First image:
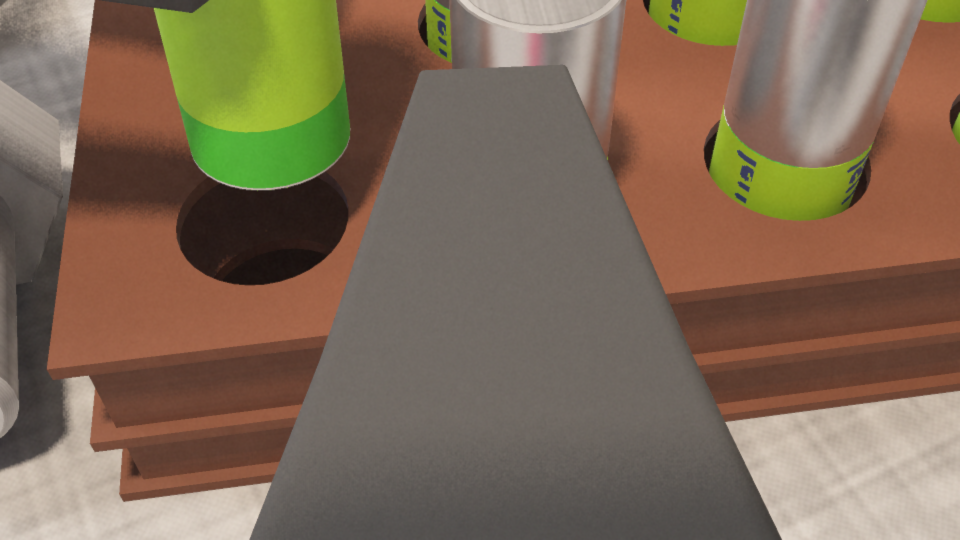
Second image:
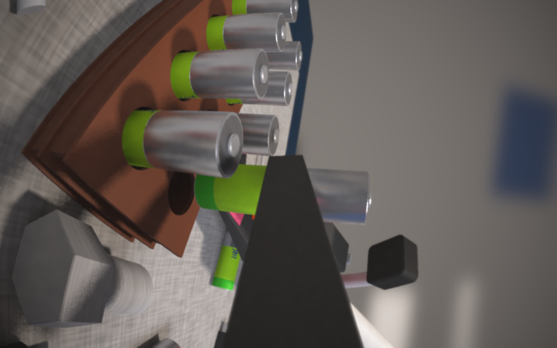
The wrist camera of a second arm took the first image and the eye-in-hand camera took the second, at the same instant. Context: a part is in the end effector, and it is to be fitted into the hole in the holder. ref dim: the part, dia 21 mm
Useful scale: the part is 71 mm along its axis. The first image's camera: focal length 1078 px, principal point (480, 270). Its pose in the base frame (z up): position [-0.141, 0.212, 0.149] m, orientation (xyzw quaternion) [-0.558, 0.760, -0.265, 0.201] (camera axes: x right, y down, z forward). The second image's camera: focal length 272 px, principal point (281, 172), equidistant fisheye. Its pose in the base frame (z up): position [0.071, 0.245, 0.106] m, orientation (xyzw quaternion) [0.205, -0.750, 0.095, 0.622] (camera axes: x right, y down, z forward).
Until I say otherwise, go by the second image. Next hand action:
Tilt the part's rear end 3 degrees toward the bottom of the picture and 3 degrees further from the camera, pivoting on its leading end. Shift the part 4.0 mm toward the bottom of the picture. Then slide it straight in.
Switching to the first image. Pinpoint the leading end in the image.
(271, 138)
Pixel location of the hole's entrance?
(262, 218)
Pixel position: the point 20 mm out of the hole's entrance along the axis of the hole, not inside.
(236, 111)
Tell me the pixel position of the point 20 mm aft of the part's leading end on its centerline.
(247, 9)
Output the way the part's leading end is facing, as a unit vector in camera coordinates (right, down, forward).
[0.00, 0.68, 0.73]
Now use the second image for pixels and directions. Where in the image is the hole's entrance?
(182, 190)
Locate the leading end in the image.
(205, 185)
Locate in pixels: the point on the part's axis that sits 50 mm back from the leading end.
(316, 194)
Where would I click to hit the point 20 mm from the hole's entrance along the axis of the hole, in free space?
(220, 196)
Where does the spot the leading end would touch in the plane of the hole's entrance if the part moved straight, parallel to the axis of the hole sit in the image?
(183, 182)
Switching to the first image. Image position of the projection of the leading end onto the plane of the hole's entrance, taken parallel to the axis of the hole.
(285, 201)
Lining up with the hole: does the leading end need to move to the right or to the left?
left
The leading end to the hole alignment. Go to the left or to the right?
left
